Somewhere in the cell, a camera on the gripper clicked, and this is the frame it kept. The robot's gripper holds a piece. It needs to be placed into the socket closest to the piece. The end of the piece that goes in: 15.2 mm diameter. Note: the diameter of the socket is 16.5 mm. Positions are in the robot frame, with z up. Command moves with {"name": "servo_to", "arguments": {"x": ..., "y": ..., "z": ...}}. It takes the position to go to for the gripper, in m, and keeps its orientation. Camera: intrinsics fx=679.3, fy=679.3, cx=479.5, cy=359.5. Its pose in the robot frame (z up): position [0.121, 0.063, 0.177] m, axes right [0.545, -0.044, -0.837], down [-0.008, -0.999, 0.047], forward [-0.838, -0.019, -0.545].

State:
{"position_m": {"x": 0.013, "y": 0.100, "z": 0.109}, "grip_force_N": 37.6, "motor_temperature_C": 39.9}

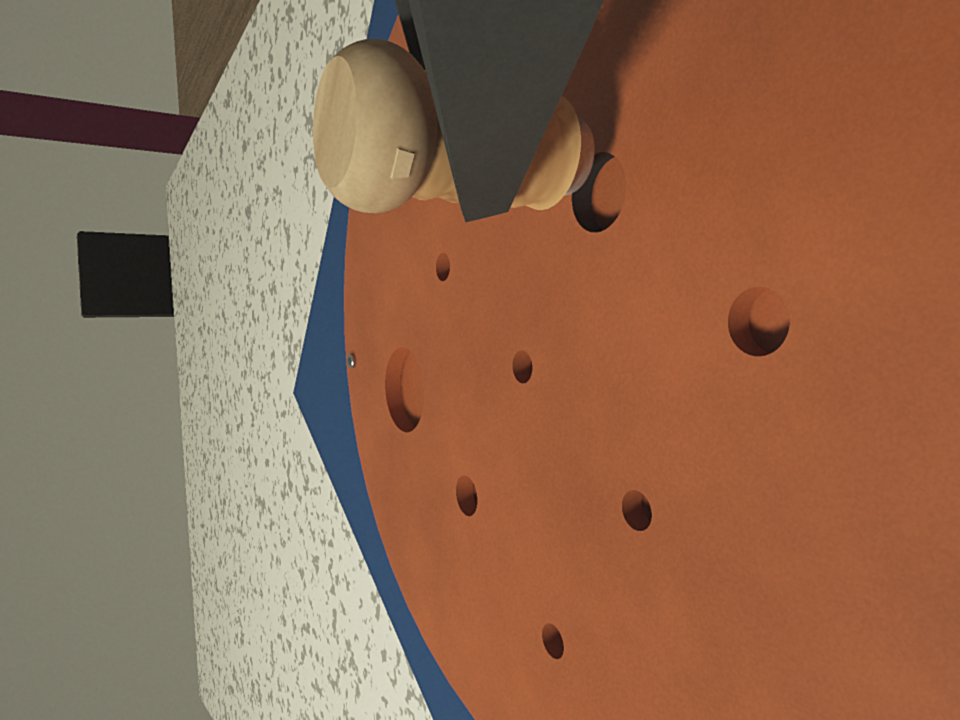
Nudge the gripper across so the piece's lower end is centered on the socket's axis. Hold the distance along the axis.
{"name": "servo_to", "arguments": {"x": 0.011, "y": 0.094, "z": 0.109}}
